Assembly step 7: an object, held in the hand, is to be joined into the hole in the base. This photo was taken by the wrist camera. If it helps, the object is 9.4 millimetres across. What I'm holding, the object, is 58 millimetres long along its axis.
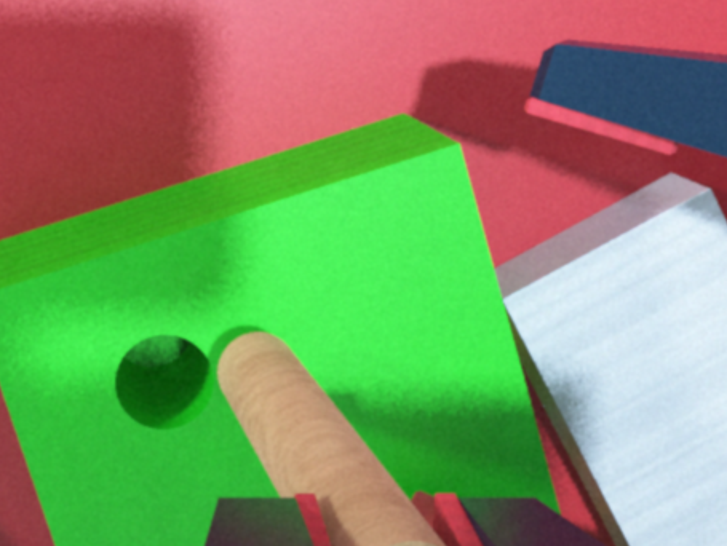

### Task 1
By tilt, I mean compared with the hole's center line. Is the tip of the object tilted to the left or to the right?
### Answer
The tip is tilted to the left.
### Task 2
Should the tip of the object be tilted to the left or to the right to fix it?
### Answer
The tip should be tilted to the right.
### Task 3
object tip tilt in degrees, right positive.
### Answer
-4
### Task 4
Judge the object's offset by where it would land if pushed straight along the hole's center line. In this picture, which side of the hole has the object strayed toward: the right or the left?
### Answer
It has strayed toward the right.
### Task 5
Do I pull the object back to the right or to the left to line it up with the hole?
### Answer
left
